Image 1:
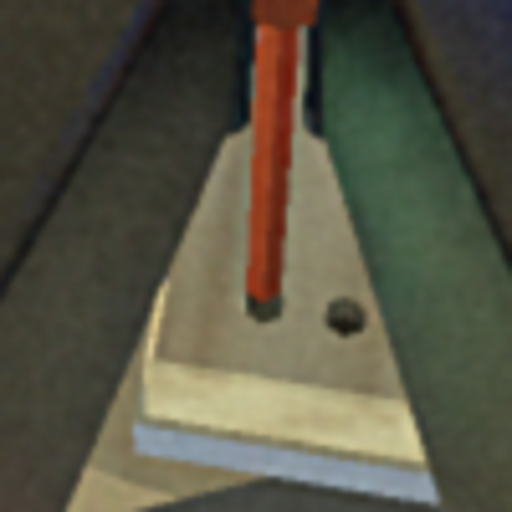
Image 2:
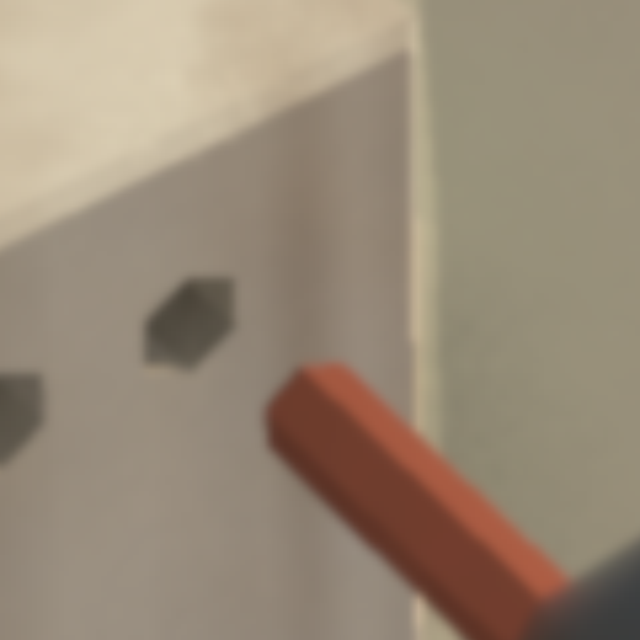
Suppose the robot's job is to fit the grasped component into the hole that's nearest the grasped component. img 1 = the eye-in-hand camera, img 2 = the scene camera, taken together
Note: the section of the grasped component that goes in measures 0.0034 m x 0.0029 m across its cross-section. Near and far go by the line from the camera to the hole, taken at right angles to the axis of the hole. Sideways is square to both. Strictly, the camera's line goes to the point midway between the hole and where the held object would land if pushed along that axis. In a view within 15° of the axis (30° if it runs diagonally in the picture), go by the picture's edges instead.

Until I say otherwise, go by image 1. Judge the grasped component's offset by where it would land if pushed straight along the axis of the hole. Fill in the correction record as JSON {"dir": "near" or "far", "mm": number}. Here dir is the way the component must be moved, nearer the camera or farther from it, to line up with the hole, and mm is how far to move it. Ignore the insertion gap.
{"dir": "far", "mm": 1.1}

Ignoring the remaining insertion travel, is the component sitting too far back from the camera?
No.

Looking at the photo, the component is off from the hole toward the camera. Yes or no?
Yes

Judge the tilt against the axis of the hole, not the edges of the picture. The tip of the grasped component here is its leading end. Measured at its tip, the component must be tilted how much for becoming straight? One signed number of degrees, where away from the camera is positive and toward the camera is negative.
+3°

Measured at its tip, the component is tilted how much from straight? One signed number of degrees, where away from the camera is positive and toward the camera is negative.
-3°

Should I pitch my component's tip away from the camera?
Yes.

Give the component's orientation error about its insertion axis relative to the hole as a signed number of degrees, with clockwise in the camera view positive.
-6°

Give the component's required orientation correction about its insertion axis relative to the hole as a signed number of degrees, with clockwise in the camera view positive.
6°
